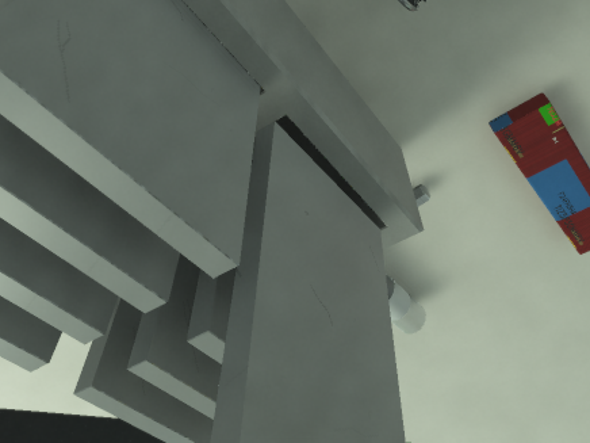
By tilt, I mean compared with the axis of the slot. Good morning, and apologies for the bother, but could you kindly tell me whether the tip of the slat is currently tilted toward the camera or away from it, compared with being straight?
Toward
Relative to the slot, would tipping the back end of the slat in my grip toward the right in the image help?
Yes
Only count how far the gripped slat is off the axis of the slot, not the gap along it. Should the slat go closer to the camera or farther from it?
Farther
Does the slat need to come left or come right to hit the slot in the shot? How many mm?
Right, 2 mm
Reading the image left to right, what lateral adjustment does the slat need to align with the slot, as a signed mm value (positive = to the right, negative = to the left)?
+2 mm
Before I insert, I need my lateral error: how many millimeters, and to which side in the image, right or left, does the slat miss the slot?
2 mm, left
